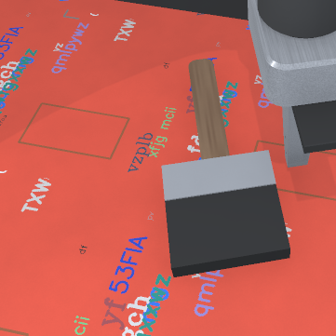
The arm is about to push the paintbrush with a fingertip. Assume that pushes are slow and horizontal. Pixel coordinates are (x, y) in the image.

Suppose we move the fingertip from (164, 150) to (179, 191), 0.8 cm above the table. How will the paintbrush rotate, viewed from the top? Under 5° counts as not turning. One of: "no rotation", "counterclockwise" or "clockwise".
counterclockwise
